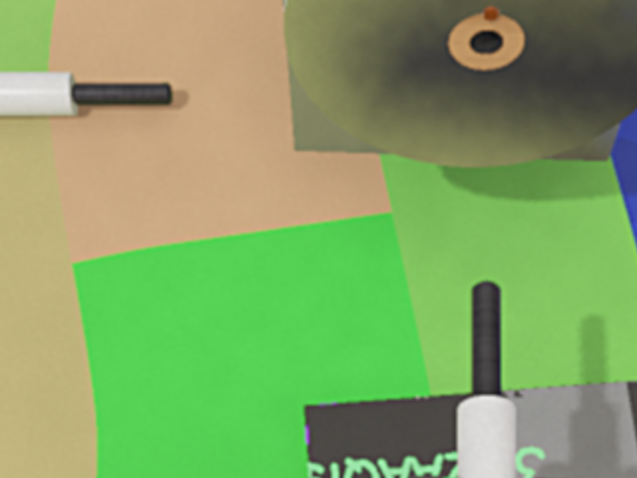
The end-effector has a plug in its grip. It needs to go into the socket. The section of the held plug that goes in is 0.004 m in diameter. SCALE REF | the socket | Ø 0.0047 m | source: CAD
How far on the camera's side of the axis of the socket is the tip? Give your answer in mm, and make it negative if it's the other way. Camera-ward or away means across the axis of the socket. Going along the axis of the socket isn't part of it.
-8
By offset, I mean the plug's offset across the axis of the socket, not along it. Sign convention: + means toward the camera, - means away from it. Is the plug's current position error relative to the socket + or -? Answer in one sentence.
The error is -.
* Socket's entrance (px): [486, 42]
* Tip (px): [485, 286]
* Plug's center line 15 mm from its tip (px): [486, 388]
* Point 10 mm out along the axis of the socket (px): [486, 104]
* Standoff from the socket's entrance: 32 mm
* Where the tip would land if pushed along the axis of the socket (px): [485, 85]
